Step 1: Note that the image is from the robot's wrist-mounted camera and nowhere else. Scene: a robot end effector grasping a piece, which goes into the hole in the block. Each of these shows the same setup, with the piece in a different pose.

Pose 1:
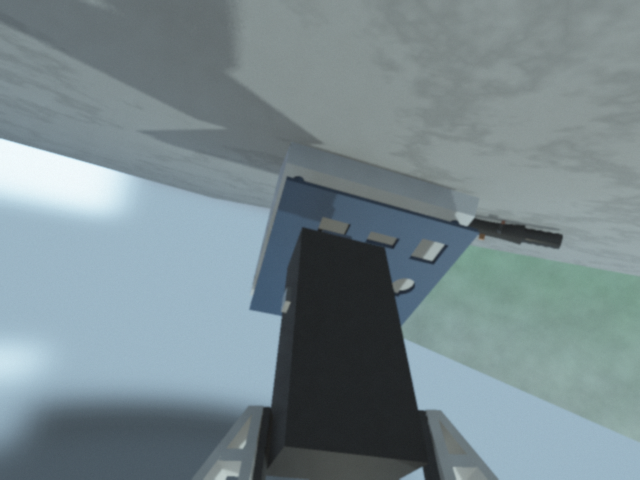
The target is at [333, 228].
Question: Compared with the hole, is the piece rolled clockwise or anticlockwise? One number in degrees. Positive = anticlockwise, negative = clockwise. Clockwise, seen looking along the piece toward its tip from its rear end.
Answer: 0
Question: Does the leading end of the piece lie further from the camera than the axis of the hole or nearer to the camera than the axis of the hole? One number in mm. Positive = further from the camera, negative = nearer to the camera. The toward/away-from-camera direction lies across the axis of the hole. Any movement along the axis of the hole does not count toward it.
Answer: 0.0
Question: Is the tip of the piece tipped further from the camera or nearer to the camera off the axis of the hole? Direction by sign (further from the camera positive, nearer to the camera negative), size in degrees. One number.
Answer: 0
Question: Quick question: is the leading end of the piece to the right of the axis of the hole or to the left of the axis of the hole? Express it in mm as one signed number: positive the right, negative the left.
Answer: 0.0
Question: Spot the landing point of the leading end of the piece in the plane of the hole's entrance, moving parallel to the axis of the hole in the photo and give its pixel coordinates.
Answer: [333, 228]
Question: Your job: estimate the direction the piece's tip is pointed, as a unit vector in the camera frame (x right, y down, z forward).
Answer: [0.01, -0.66, 0.75]
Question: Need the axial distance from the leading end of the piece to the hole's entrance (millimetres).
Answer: 7.2

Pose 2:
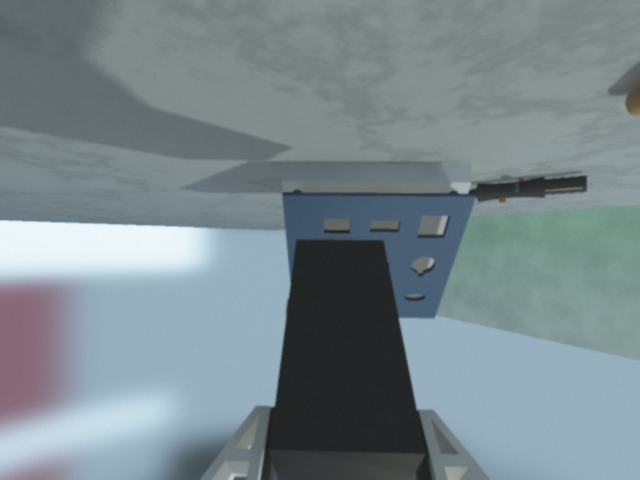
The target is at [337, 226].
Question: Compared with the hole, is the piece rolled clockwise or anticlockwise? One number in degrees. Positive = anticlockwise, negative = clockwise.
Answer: 0
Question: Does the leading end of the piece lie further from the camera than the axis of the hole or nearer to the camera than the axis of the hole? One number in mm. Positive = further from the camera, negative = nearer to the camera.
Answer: -6.2
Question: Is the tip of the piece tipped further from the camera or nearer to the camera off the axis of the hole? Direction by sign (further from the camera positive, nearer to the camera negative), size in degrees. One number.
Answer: 0
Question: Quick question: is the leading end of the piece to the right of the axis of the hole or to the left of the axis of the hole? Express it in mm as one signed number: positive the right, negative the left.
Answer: 0.3
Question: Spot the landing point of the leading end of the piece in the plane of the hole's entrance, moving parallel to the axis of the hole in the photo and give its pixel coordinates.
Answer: [337, 215]
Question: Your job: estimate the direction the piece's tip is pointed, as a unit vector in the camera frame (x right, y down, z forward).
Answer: [0.03, -0.63, 0.77]
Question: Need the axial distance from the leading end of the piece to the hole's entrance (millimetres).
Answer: 20.4

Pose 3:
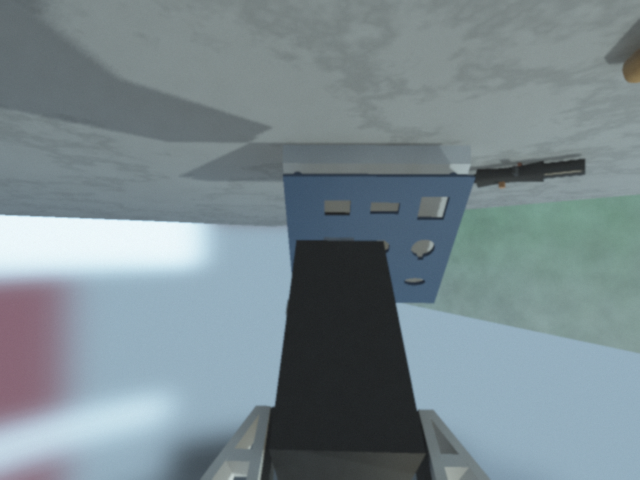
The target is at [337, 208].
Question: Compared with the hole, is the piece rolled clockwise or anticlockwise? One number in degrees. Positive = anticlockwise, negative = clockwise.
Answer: 0
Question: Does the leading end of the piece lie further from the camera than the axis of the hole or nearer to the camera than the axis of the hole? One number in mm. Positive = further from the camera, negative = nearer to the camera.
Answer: 0.0
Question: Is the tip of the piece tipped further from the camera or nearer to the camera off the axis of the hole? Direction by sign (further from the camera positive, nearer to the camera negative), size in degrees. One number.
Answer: 0
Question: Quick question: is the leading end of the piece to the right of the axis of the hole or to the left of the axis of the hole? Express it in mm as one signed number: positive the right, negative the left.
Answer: 0.0
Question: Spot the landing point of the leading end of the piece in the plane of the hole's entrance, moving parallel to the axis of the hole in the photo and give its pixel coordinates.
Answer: [337, 208]
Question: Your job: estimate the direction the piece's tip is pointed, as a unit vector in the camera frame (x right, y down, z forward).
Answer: [0.03, -0.63, 0.78]
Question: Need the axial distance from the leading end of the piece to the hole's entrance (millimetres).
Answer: 26.6

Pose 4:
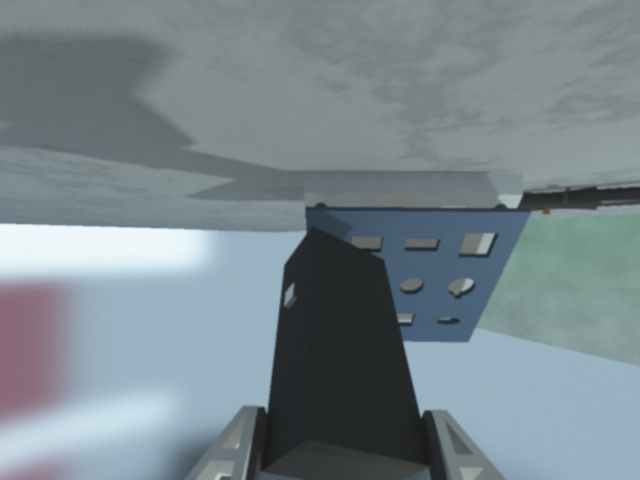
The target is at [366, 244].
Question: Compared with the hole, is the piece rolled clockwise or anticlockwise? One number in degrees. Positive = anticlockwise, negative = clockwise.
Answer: -31
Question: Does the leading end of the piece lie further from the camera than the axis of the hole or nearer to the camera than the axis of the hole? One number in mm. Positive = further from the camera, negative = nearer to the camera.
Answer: -1.8
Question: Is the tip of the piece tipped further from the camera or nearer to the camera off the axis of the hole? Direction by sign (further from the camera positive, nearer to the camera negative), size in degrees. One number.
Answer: 0
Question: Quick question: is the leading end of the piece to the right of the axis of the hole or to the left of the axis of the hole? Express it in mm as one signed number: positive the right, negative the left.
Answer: -13.6
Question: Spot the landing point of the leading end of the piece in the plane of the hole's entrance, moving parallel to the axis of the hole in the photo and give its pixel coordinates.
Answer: [332, 243]
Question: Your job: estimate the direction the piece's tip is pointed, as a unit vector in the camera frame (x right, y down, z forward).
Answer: [-0.01, -0.63, 0.77]
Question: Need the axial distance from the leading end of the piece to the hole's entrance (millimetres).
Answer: 0.4

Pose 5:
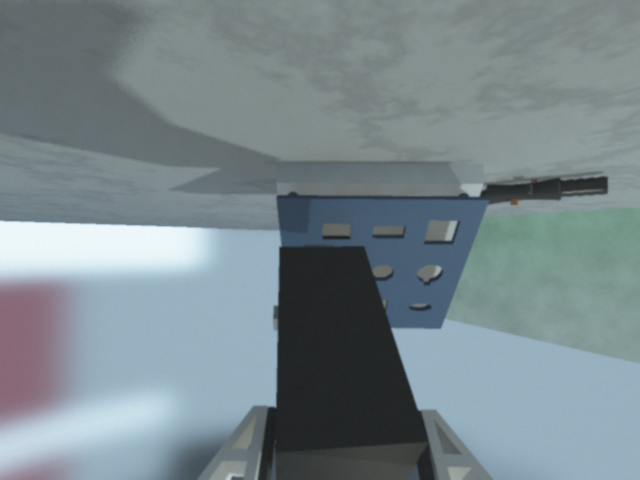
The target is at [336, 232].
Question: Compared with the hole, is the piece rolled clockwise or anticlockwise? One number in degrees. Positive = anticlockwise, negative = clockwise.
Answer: -4
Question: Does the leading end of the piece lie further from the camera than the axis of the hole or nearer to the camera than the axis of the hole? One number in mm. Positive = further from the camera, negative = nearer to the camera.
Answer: 3.1
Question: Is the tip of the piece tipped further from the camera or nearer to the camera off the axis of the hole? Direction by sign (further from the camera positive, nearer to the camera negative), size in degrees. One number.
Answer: 3
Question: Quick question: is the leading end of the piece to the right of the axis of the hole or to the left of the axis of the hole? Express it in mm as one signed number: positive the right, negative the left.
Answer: -7.6
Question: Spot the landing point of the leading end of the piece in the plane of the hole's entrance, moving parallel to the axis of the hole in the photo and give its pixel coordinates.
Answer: [318, 237]
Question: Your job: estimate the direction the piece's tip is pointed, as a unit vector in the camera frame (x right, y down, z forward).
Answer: [-0.09, -0.59, 0.81]
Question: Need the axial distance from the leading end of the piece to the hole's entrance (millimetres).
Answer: 9.4

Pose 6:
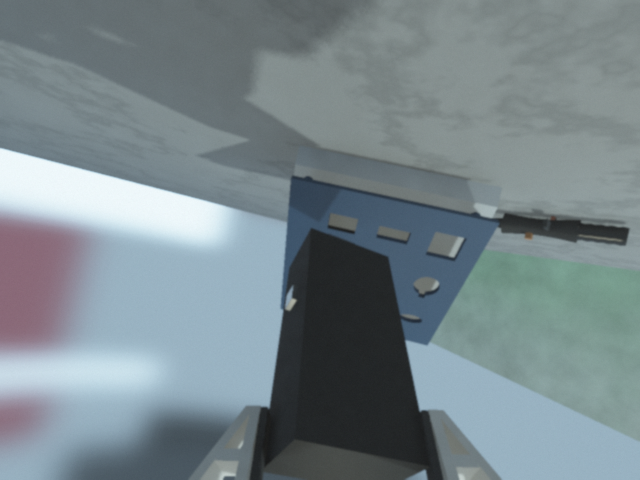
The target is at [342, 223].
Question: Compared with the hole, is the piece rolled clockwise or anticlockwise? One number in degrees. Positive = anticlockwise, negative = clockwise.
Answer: -17
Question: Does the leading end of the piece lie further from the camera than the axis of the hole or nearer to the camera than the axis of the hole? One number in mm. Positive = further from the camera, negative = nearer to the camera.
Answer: 1.7
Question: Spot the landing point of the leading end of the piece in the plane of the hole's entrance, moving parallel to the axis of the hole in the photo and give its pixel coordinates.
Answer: [341, 227]
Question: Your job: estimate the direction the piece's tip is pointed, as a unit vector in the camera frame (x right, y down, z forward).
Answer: [0.03, -0.63, 0.78]
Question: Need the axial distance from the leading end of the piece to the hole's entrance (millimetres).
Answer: 12.6

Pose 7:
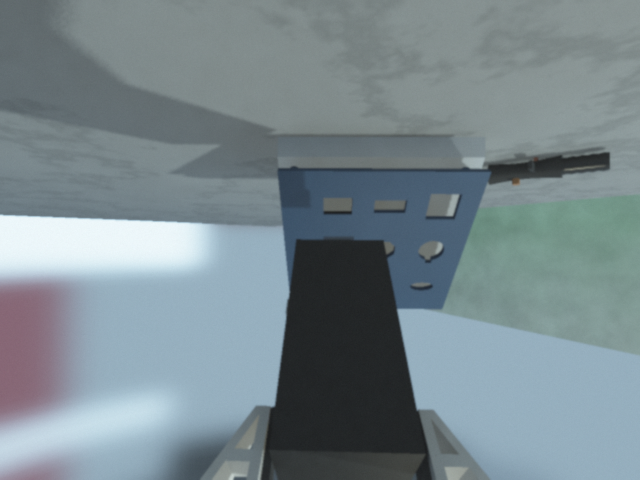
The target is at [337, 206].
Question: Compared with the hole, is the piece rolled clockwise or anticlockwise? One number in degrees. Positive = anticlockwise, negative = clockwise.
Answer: 0
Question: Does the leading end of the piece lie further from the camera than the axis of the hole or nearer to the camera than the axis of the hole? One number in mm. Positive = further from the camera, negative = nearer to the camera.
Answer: 7.9
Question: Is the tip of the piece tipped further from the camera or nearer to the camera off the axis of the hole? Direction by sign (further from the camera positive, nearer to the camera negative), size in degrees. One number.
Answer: 0
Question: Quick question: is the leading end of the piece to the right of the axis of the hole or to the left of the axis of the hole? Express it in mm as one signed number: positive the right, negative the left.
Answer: -0.2
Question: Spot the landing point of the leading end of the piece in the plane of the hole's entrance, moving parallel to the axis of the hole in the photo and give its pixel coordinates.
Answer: [337, 221]
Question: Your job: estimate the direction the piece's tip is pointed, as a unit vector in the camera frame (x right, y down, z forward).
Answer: [0.03, -0.64, 0.77]
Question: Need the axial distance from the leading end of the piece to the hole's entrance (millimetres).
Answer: 15.3

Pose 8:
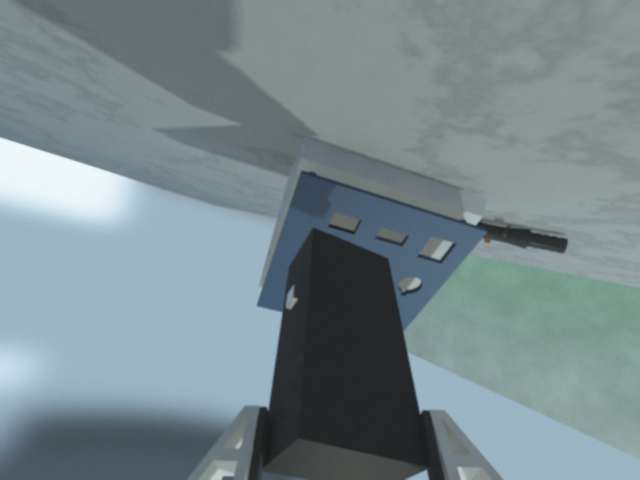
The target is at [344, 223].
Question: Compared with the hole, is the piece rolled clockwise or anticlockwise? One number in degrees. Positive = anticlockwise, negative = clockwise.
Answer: -8
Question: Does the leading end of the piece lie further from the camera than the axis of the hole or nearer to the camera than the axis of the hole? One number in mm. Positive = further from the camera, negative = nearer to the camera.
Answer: 2.6
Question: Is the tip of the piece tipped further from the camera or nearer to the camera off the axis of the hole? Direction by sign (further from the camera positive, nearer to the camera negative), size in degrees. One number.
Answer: 0
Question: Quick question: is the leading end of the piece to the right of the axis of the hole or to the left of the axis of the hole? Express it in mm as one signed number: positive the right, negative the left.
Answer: -3.4
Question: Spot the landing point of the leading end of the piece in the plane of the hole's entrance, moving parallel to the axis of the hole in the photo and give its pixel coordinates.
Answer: [336, 228]
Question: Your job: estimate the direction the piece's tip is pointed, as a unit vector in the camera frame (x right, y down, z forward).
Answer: [0.02, -0.63, 0.78]
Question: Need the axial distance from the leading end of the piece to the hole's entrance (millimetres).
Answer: 10.9
